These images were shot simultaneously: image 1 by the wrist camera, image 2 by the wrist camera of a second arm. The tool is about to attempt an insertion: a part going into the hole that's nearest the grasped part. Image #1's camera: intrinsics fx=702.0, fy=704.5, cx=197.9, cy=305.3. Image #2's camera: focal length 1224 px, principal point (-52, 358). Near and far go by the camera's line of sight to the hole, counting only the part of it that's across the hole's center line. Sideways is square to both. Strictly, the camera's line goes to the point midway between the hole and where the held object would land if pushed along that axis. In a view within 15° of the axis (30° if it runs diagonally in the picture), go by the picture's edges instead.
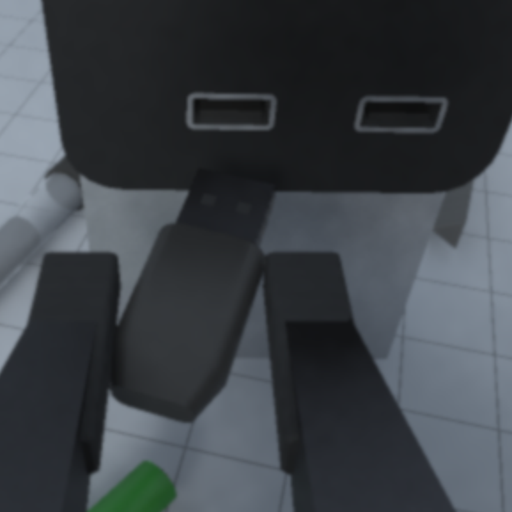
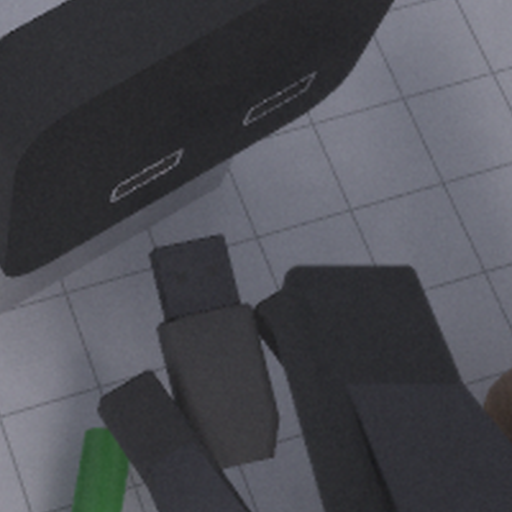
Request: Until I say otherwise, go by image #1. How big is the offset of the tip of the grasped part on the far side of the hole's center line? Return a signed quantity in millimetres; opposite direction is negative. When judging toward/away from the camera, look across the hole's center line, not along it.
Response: 5.2
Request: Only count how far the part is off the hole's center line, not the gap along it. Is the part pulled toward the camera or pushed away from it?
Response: pushed
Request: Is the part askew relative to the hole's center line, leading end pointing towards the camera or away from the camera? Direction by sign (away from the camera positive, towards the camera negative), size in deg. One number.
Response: -10
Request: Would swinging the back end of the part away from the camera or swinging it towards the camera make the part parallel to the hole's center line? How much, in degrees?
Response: 10 degrees towards
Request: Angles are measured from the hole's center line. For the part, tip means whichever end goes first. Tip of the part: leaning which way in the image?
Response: Right
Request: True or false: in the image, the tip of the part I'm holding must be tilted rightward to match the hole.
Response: False
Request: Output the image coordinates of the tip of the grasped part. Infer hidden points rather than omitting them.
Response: (237, 185)
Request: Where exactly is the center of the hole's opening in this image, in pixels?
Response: (231, 112)
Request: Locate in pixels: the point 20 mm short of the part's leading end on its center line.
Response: (195, 292)
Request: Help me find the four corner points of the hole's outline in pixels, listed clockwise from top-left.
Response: (192, 97), (271, 99), (268, 125), (191, 124)
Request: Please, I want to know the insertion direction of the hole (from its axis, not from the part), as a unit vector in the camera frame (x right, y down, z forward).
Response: [-0.01, -0.73, 0.68]
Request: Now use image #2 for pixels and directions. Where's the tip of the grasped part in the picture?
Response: (185, 243)
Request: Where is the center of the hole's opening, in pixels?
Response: (146, 175)
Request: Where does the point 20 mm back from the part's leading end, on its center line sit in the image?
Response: (214, 361)
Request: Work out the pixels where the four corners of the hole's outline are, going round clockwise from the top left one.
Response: (117, 187), (179, 151), (174, 164), (113, 199)
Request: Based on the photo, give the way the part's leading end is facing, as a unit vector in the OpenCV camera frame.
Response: [-0.22, -0.97, 0.09]
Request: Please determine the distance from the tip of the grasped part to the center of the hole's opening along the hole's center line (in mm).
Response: 11.9
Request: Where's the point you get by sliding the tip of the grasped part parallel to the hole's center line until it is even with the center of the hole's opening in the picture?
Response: (145, 187)
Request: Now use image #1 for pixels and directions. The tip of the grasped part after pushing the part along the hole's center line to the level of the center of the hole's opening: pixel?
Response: (233, 140)
